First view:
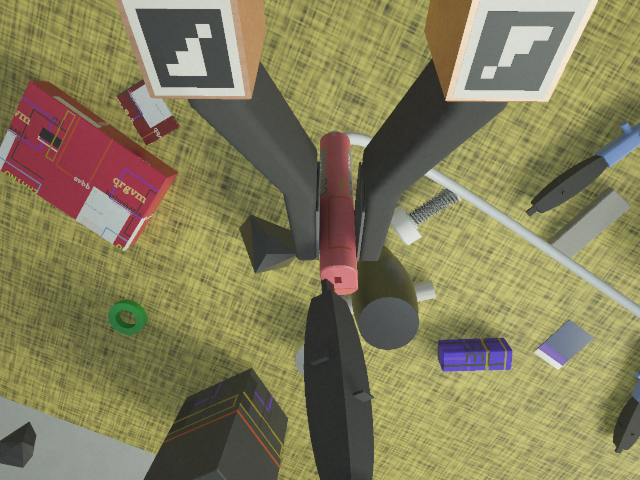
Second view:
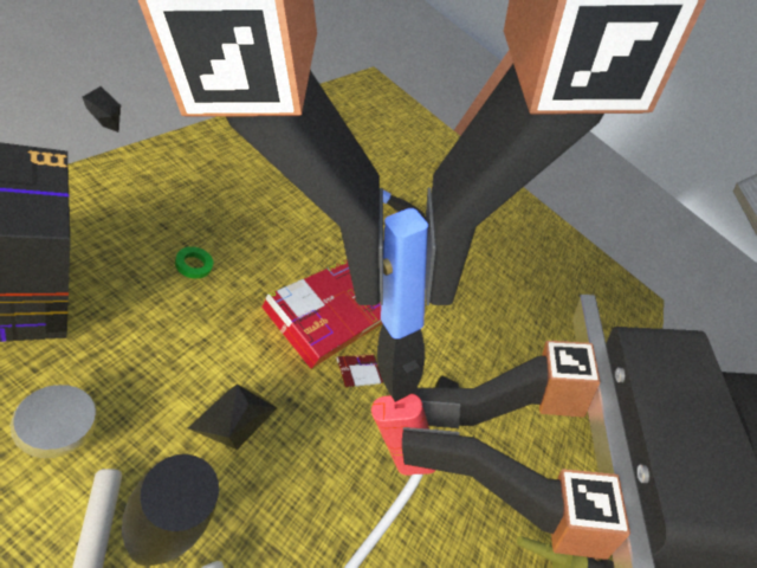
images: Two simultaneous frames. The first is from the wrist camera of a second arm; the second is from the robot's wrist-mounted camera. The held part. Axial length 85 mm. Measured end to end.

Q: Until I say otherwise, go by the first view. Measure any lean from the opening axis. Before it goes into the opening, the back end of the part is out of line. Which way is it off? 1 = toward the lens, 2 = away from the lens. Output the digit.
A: 1

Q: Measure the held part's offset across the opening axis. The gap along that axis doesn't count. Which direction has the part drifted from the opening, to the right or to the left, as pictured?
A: It has drifted to the left.

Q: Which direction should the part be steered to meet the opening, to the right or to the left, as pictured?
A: It should be steered to the right.

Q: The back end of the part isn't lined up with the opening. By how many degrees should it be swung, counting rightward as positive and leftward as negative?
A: -4°

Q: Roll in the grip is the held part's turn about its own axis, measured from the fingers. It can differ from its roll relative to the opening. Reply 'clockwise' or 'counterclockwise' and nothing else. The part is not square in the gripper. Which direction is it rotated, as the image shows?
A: counterclockwise

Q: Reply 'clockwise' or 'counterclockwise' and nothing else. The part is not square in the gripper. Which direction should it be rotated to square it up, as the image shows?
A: clockwise

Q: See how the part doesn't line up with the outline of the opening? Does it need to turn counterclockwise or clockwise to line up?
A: clockwise
